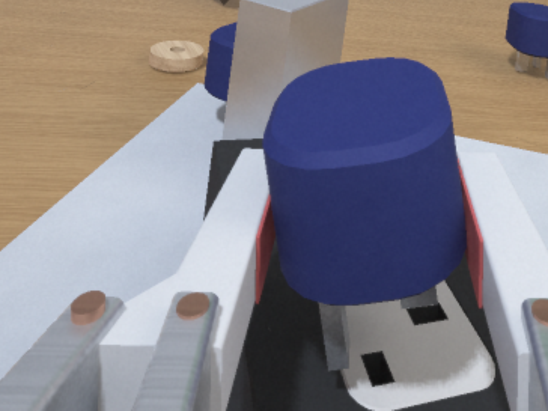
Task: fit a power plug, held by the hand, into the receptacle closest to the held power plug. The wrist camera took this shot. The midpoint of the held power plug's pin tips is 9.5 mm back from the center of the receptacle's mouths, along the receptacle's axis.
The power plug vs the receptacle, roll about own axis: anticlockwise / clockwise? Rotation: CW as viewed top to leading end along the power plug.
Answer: clockwise
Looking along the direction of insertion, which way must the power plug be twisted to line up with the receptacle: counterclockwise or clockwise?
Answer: counterclockwise
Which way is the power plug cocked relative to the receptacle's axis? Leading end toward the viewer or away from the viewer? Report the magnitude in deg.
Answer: away, 4°
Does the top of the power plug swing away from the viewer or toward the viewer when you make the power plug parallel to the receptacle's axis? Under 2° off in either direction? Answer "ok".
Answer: away
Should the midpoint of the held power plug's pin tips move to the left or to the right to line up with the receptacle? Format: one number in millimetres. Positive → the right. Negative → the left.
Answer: 3.3
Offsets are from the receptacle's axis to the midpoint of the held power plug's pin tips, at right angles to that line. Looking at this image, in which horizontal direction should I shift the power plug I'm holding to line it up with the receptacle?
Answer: To the right.
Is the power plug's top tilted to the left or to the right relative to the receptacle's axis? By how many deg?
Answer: left, 15°
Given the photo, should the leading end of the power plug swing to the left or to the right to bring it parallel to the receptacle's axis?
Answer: left
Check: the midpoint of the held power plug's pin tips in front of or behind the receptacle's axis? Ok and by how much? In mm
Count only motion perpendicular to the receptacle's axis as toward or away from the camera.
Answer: in front, 9.1 mm
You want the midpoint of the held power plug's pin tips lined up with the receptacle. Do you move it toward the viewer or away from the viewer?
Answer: away
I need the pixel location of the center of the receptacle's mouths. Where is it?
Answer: (398, 318)
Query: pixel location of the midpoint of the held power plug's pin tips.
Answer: (385, 305)
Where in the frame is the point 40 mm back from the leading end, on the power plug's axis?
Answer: (360, 129)
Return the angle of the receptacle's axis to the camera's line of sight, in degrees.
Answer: 51°
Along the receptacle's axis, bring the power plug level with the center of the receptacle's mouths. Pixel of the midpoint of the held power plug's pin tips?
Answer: (379, 347)
